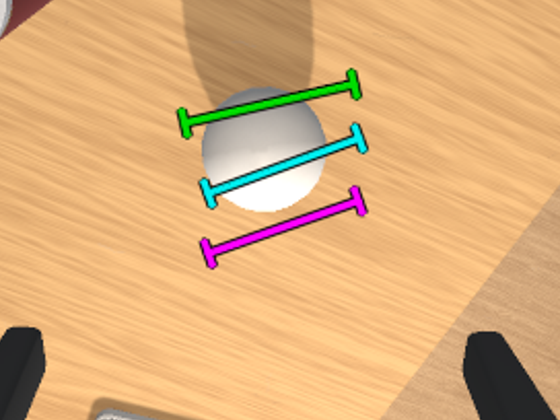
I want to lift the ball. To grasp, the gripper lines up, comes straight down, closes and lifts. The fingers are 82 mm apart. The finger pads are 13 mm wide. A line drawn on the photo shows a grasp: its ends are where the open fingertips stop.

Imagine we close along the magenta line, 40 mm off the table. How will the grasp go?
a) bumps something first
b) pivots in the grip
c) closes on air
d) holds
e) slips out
c
